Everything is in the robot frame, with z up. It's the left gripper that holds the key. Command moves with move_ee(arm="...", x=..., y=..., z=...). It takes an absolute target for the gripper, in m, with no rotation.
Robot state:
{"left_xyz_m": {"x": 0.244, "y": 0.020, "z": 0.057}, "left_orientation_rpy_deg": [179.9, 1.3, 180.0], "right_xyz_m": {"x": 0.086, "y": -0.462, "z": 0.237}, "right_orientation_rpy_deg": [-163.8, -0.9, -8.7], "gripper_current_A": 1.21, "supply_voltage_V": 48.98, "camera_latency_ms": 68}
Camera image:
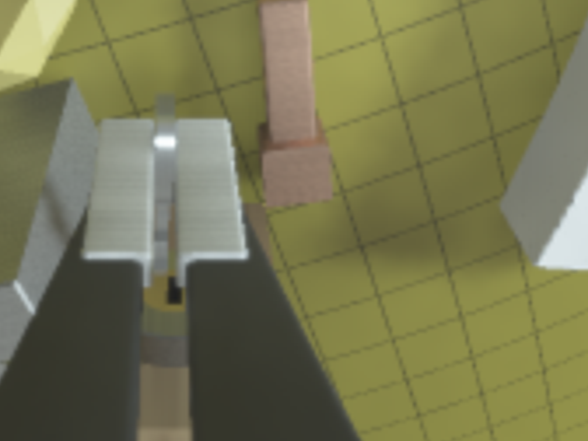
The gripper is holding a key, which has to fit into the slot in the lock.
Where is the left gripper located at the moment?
{"x": 0.244, "y": 0.020, "z": 0.057}
